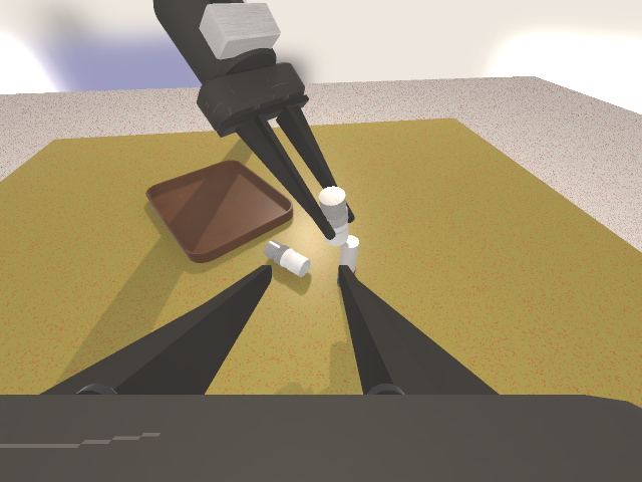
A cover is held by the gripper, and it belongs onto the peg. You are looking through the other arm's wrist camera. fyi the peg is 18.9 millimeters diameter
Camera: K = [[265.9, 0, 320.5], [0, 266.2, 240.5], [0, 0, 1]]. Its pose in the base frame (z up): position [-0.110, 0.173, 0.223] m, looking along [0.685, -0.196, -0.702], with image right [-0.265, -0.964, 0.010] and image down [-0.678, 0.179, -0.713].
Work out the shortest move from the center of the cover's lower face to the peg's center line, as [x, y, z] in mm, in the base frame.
[-5.6, -13.8, 0.0]
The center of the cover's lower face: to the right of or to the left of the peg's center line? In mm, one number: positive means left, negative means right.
14.9
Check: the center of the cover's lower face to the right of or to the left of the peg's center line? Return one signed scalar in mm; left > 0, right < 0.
14.9
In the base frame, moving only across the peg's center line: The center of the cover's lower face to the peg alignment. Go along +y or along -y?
-y
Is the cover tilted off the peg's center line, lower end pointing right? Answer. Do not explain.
yes
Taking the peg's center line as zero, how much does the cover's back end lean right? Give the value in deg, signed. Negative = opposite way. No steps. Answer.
-6
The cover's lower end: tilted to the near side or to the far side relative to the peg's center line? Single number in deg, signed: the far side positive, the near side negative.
10
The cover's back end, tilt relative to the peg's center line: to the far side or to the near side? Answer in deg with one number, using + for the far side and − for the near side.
-10
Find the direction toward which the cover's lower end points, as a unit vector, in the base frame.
[0.12, -0.16, -0.98]
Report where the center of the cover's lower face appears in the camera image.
(336, 236)
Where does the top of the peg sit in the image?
(350, 241)
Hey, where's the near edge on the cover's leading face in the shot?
(335, 246)
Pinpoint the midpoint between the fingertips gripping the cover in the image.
(342, 229)
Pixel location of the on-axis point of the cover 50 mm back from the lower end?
(332, 203)
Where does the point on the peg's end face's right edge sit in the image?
(359, 242)
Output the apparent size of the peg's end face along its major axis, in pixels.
18 px
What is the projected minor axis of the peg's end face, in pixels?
12 px
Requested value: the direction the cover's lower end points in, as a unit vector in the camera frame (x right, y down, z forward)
[0.12, 0.59, 0.80]
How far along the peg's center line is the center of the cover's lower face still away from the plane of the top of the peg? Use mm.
5.4 mm
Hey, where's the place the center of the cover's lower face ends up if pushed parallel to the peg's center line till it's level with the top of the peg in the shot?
(336, 240)
